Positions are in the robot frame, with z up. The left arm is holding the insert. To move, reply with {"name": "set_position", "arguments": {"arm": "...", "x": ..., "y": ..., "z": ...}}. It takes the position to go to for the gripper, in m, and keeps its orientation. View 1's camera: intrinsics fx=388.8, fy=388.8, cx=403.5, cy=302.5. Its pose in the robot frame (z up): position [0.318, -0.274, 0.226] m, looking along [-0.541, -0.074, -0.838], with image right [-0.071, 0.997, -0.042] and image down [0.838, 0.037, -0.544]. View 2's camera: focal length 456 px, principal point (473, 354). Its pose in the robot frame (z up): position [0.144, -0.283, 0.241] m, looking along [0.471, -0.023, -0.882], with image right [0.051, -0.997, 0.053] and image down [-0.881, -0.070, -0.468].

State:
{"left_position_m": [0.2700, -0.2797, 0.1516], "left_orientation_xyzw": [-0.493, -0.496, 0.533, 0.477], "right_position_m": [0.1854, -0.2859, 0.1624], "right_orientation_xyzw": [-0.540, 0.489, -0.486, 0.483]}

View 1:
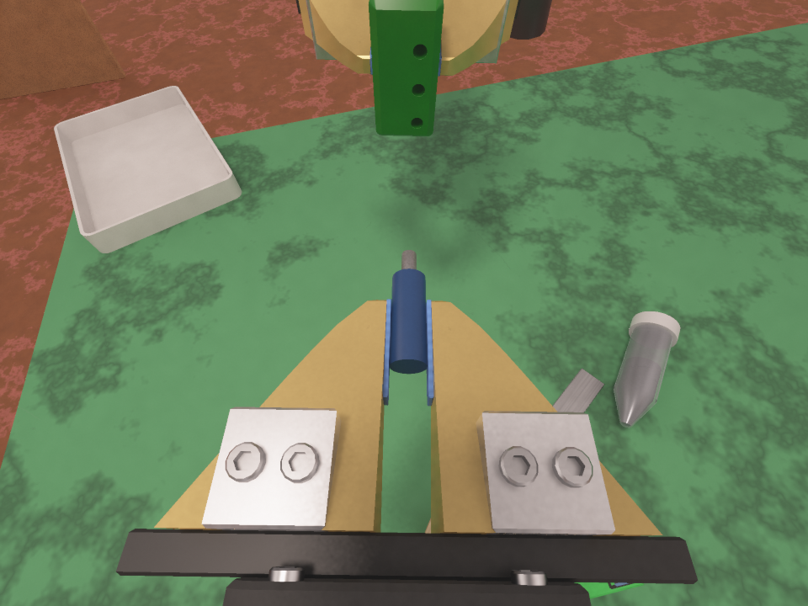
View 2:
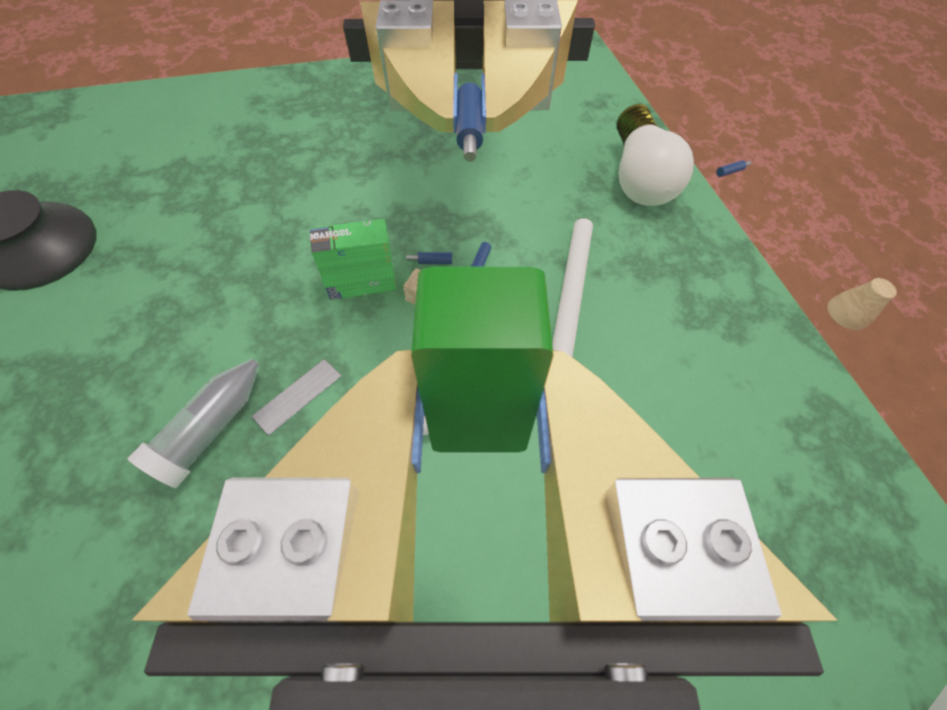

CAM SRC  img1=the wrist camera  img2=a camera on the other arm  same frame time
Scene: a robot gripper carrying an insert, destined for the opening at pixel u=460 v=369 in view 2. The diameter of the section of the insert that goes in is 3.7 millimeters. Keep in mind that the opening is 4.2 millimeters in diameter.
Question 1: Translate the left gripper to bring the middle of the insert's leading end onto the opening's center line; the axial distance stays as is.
{"name": "set_position", "arguments": {"arm": "left", "x": 0.2693, "y": -0.2782, "z": 0.1415}}
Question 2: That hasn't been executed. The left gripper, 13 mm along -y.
{"name": "set_position", "arguments": {"arm": "left", "x": 0.2700, "y": -0.2927, "z": 0.1516}}
